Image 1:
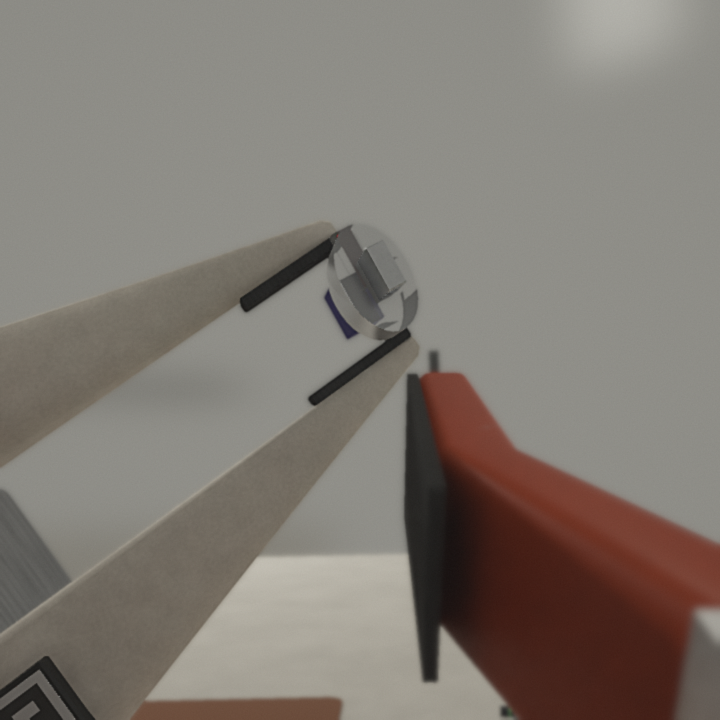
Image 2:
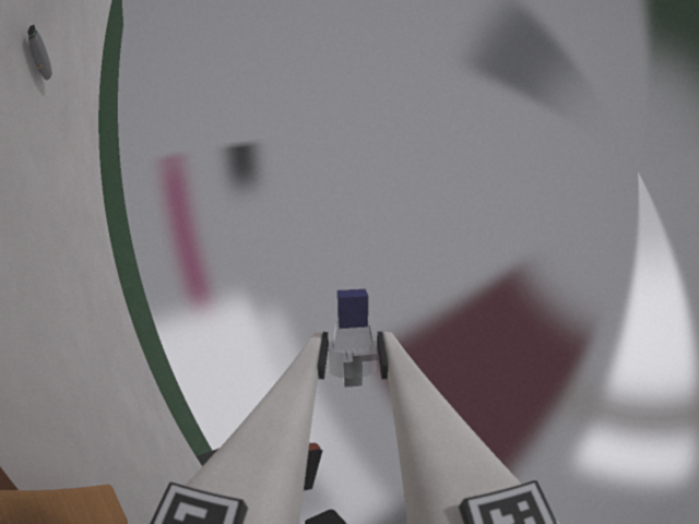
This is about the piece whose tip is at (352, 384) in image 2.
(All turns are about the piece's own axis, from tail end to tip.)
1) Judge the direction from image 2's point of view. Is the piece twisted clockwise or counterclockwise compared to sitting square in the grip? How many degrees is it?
Counterclockwise, 7°

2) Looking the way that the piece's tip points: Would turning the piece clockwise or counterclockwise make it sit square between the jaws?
Clockwise

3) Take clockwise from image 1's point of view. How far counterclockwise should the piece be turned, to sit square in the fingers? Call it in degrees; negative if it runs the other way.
7
